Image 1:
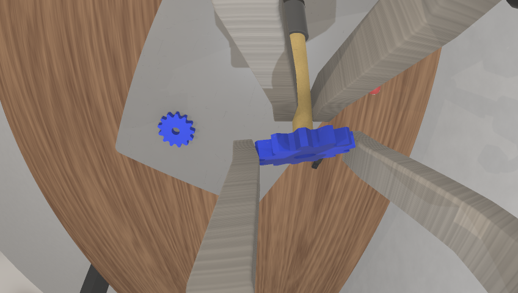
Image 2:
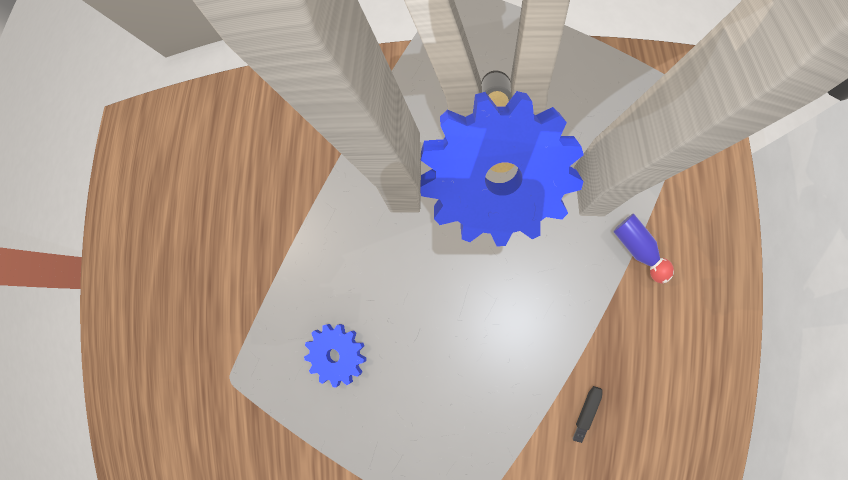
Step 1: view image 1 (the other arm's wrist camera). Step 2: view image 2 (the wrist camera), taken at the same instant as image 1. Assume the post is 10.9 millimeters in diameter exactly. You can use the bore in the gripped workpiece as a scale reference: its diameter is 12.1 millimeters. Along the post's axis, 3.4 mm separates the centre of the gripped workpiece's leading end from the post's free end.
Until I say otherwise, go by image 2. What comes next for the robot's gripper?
Swing the gripped workpiece's rear end 7 degrees left, pivoting on its leading end. Move the gripped workpiece 2 mm to the near side. Then guide it straight on.
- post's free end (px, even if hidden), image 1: (303, 134)
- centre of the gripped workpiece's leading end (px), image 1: (302, 141)
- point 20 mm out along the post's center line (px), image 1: (304, 171)
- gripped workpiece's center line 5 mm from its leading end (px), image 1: (303, 150)
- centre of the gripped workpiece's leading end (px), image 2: (500, 167)
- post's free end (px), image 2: (500, 158)
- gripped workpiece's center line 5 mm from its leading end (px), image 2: (502, 174)
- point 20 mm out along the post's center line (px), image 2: (501, 187)
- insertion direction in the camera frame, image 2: [0.14, -0.60, 0.79]
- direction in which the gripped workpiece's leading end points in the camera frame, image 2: [0.02, -0.61, 0.79]
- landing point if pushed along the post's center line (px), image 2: (500, 163)
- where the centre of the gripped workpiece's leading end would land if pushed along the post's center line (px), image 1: (302, 134)

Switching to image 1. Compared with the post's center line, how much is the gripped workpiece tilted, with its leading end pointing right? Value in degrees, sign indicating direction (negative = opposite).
-7

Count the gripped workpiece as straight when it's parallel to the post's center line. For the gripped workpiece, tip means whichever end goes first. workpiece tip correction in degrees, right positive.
7
